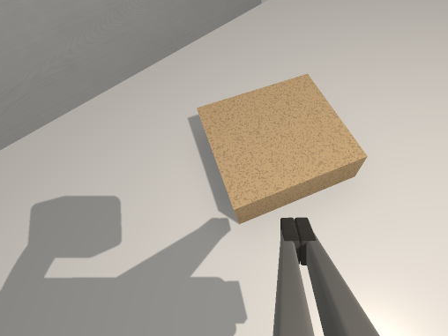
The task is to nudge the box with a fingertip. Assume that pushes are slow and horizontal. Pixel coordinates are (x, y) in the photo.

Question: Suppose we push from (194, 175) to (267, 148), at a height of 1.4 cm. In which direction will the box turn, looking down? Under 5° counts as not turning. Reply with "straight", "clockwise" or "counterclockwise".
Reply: straight
